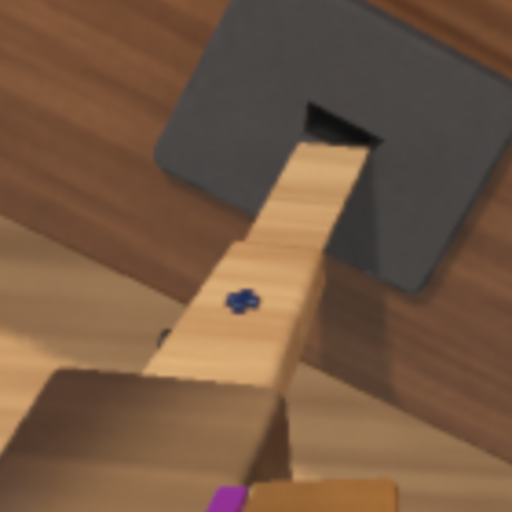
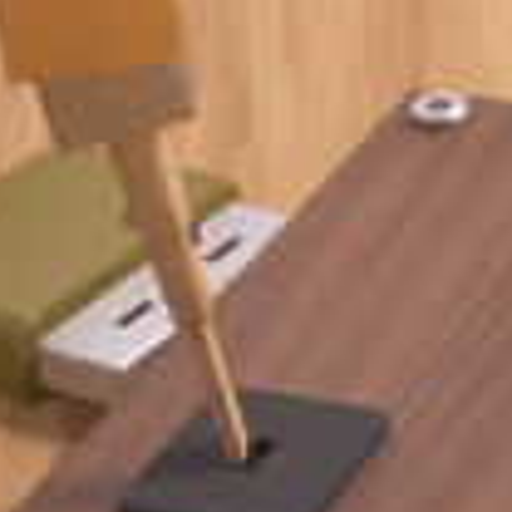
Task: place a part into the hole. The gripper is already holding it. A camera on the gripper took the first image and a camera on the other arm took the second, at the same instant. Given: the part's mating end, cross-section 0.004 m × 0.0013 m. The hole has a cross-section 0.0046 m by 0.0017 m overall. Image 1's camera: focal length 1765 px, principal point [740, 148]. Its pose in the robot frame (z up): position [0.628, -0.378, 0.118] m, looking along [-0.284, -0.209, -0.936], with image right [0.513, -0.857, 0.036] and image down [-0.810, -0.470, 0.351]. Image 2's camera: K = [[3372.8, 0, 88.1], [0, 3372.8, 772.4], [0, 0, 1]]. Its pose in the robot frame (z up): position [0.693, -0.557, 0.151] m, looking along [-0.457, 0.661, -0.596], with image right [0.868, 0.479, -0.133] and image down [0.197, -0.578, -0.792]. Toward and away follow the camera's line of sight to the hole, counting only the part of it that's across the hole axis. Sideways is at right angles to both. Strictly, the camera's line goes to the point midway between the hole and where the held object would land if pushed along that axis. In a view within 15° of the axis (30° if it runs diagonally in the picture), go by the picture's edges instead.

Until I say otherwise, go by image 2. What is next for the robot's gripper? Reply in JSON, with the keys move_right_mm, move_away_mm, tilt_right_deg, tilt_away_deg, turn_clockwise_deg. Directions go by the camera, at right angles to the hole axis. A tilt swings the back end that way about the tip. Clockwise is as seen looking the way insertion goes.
{"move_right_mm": 1.1, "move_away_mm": -0.3, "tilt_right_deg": 9, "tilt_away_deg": -5, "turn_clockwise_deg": 27}
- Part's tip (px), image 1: [334, 155]
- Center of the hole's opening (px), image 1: [339, 134]
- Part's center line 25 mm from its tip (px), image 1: [189, 440]
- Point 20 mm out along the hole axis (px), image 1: [261, 285]
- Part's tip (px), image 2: [237, 450]
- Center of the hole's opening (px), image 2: [253, 454]
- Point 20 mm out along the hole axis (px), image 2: [222, 204]
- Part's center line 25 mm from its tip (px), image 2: [136, 132]
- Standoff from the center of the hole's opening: 0.4 mm
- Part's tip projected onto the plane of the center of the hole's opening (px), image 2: [237, 454]
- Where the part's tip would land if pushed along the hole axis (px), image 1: [335, 152]

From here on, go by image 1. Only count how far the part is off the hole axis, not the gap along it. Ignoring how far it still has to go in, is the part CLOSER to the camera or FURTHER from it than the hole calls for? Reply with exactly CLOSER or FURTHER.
FURTHER
